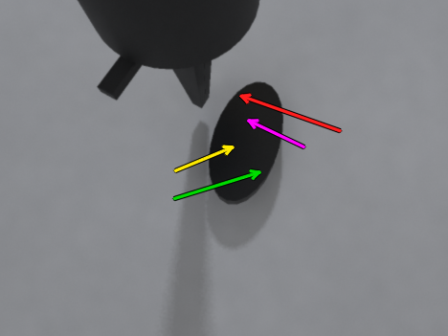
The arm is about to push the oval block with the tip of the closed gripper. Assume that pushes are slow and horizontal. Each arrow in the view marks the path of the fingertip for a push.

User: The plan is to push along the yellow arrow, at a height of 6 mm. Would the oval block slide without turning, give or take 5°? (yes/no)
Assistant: yes

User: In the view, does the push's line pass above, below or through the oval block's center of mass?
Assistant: Through it

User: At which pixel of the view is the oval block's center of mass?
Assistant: (246, 141)
